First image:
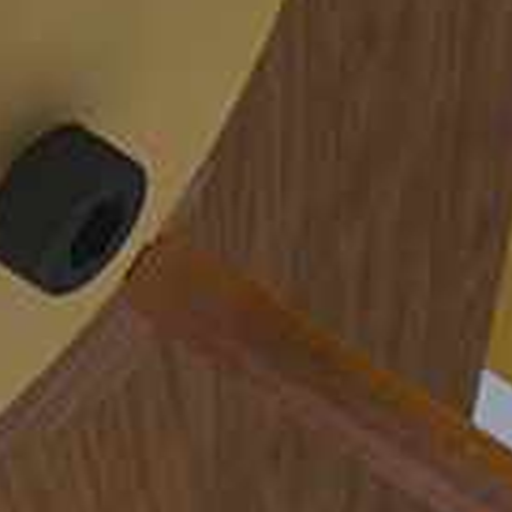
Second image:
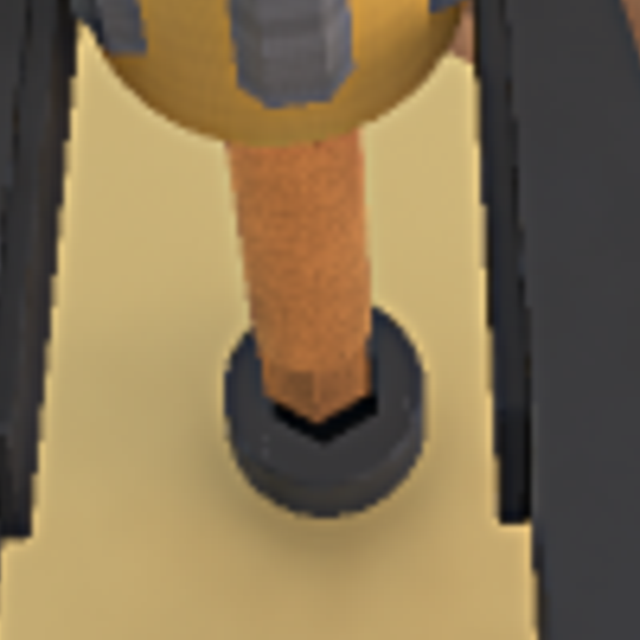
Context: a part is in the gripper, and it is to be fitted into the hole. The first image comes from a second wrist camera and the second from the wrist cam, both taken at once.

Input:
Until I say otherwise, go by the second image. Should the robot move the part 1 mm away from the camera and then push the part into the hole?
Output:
Yes. It's already straight, so go ahead.
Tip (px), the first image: (146, 264)
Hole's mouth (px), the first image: (98, 231)
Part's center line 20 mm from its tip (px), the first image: (330, 384)
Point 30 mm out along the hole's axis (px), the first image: (373, 410)
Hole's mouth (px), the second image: (323, 387)
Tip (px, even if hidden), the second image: (317, 368)
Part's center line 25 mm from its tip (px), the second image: (302, 224)
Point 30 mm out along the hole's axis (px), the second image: (307, 218)
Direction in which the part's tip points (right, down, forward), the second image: [0.01, 0.55, 0.84]
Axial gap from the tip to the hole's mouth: 6 mm
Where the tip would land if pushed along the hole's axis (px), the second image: (320, 396)
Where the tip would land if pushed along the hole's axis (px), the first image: (94, 231)
